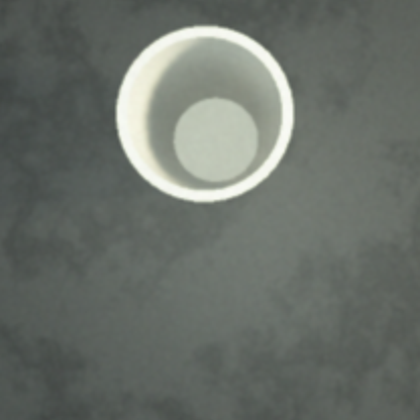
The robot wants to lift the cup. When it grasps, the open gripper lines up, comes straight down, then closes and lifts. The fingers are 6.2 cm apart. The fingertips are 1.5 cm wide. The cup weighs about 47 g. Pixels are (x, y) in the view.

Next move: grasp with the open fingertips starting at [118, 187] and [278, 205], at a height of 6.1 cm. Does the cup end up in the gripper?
No
